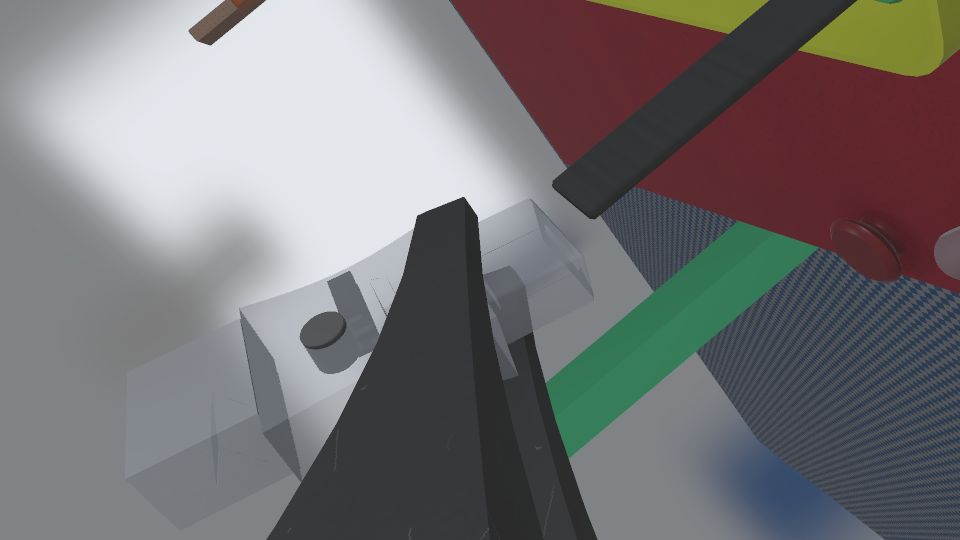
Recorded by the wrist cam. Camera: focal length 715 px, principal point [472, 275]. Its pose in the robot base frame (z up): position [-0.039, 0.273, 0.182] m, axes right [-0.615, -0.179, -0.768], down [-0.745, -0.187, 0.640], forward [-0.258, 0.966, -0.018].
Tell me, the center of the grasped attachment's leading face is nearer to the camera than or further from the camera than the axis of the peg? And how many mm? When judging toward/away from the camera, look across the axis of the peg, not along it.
further, 0.6 mm
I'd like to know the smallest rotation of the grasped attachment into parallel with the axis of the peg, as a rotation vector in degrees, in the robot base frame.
[-2, -15, 0]
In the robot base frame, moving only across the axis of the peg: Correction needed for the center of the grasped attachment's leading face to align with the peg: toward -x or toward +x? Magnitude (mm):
+x, 3.5 mm
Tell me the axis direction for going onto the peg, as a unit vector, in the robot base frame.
[0.00, 0.00, -1.00]
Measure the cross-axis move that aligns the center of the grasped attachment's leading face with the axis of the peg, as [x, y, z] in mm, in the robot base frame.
[3.5, 0.4, 0.0]
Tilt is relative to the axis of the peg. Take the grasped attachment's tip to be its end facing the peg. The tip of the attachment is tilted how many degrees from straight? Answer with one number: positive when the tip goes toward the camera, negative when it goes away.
-6°
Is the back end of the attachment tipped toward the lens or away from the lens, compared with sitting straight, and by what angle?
Toward the lens, 6°
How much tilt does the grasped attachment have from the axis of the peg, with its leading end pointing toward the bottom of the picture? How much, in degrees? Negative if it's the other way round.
13
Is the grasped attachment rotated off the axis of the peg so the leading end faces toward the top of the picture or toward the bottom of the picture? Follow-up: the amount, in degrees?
down, 13 degrees
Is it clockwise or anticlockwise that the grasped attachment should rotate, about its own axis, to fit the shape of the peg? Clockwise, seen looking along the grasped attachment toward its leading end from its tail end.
clockwise
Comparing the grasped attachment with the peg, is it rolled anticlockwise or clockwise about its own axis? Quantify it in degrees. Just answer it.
anticlockwise, 5 degrees
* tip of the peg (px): [570, 201]
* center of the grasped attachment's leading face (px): [561, 246]
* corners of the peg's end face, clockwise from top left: [551, 184], [588, 215], [590, 219], [554, 189]
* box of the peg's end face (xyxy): [551, 184, 590, 219]
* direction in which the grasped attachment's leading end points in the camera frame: [0.89, -0.44, 0.11]
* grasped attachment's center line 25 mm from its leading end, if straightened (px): [399, 382]
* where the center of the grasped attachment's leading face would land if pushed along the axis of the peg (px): [588, 224]
